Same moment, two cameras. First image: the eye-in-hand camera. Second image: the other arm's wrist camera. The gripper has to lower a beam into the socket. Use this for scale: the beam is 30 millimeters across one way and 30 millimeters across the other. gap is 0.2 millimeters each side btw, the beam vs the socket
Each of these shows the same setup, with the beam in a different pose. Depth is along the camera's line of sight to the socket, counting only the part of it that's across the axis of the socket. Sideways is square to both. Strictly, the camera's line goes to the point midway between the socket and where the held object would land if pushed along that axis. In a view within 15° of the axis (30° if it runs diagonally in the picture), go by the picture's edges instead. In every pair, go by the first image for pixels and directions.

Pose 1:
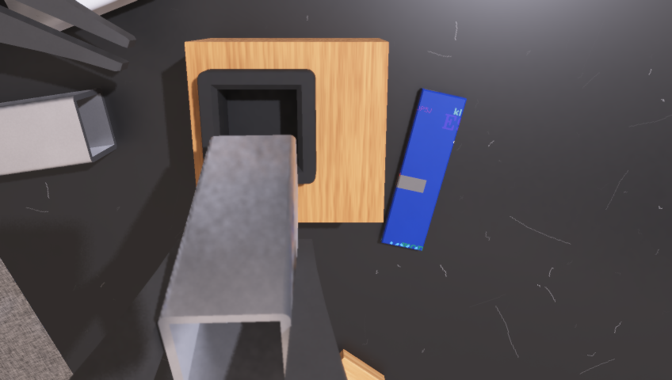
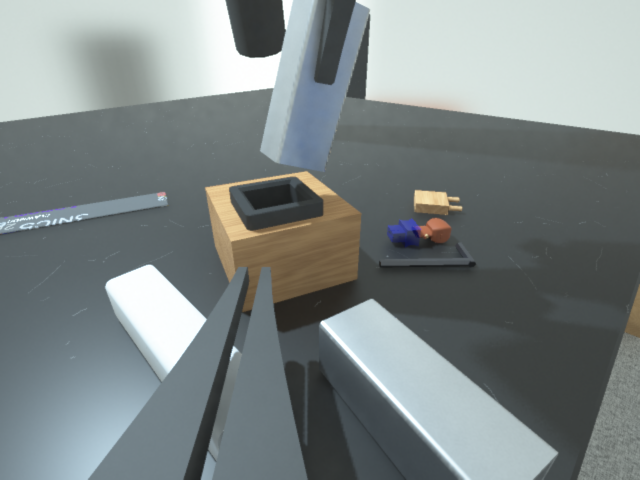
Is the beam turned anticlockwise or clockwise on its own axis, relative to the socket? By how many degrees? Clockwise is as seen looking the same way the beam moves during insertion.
0 degrees
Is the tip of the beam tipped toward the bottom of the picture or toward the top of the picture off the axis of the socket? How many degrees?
18 degrees up
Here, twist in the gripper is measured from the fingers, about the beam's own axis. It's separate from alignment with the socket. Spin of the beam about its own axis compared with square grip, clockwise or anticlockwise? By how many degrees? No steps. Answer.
0 degrees
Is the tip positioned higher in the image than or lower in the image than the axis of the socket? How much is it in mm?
12.0 mm lower
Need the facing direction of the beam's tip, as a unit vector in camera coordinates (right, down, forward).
[-0.04, -0.59, 0.81]

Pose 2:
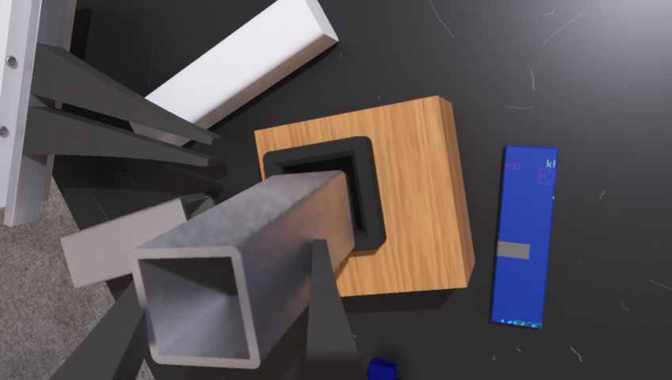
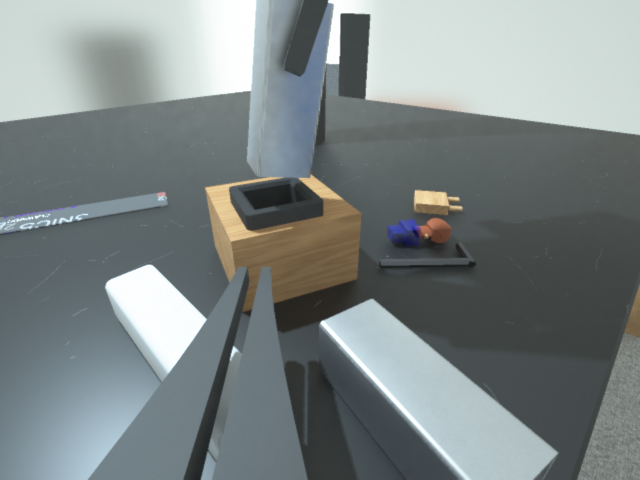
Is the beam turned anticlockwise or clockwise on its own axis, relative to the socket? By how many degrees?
4 degrees clockwise
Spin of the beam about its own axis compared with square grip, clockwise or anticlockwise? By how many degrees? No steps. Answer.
8 degrees anticlockwise
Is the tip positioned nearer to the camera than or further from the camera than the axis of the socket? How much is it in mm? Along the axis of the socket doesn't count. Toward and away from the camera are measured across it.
0.6 mm nearer
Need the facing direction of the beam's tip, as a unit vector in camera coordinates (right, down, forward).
[0.31, -0.24, 0.92]

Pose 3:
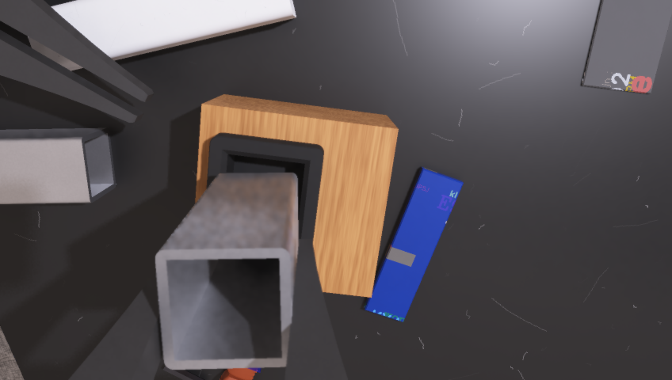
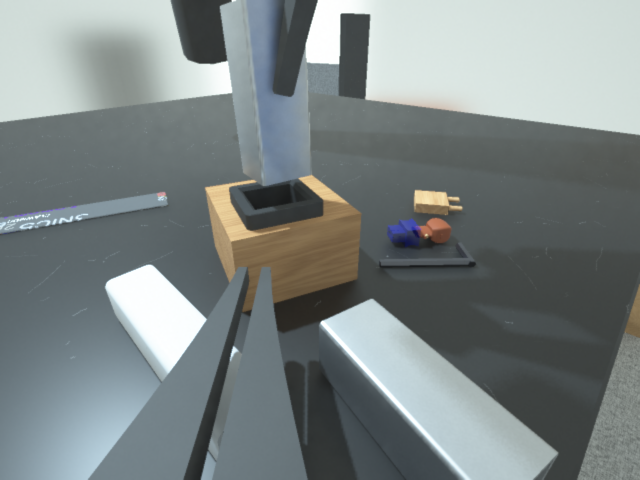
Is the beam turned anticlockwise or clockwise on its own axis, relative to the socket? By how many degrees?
7 degrees anticlockwise
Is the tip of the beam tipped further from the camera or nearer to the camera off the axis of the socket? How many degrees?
2 degrees further
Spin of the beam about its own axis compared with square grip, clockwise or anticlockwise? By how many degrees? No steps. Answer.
0 degrees
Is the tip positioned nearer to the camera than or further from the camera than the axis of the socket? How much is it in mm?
2.3 mm further
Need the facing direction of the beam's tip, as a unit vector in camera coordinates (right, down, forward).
[-0.04, -0.24, 0.97]

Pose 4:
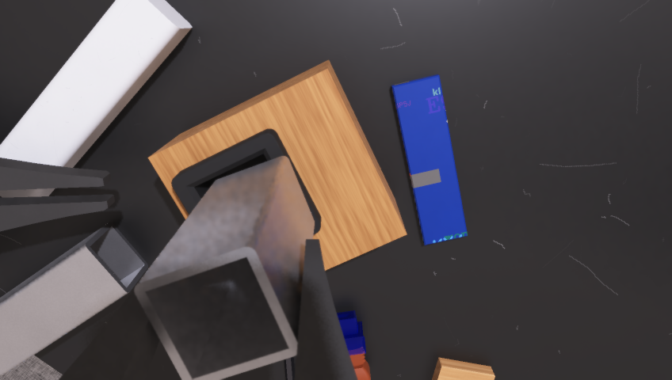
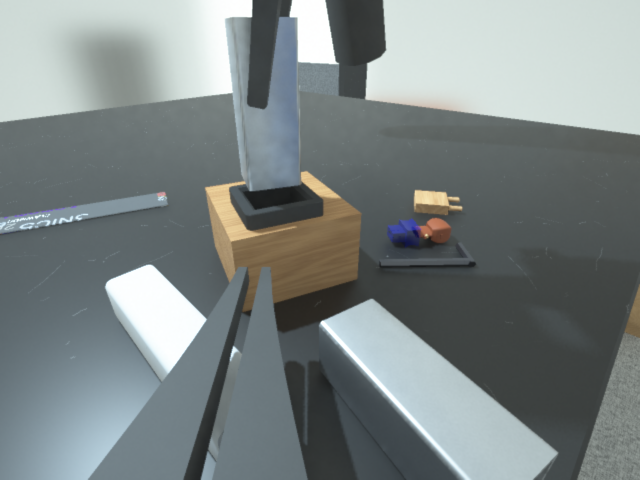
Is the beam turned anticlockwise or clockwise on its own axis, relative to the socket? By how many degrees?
5 degrees clockwise
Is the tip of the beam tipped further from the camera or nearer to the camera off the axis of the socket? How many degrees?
1 degree nearer
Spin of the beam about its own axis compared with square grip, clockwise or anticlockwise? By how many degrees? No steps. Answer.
20 degrees anticlockwise
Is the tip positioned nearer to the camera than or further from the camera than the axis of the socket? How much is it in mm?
5.7 mm nearer
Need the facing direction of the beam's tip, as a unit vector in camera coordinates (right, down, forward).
[0.01, -0.31, 0.95]
